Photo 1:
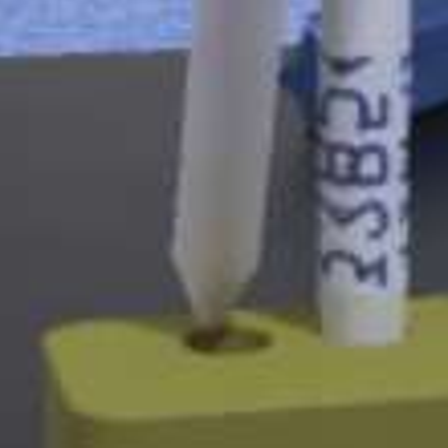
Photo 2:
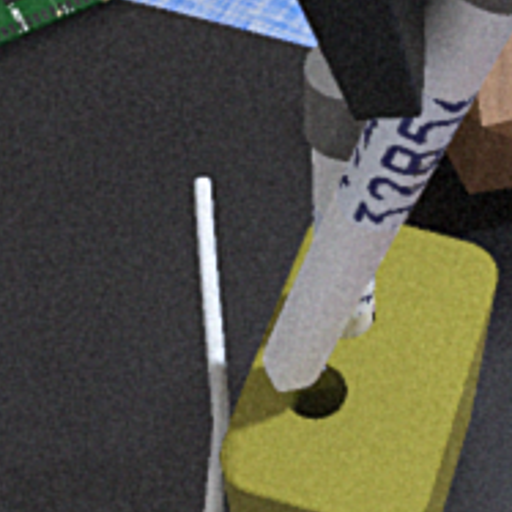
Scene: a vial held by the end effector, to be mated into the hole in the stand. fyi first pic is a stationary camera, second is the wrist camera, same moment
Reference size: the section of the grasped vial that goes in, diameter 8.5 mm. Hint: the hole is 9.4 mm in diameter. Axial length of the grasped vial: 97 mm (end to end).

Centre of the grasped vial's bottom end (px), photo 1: [209, 323]
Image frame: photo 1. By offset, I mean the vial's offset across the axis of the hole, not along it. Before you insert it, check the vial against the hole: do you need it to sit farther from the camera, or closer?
Closer
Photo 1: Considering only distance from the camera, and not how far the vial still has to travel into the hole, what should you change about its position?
Move it closer to the camera
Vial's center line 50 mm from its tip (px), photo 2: [377, 190]
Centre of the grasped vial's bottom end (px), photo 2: [281, 385]
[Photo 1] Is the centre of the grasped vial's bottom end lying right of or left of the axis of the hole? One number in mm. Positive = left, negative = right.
2
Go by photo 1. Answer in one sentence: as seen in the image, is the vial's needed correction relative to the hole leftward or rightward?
Its needed correction is rightward.
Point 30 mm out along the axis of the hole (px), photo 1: [222, 45]
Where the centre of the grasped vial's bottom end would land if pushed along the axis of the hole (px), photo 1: [209, 327]
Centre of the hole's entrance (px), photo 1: [226, 340]
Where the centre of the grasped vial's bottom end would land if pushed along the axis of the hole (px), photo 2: [281, 386]
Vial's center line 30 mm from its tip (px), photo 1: [234, 55]
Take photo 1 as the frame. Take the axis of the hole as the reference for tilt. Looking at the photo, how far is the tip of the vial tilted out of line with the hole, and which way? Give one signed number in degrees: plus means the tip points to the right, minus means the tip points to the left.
-5°
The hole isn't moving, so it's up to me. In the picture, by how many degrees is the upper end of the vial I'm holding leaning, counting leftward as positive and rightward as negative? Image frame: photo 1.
-5°
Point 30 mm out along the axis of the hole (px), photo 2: [310, 276]
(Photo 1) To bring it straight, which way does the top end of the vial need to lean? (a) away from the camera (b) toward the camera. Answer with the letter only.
a
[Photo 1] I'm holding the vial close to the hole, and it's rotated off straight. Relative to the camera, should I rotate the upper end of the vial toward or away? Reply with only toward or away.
away
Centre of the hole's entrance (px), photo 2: [315, 390]
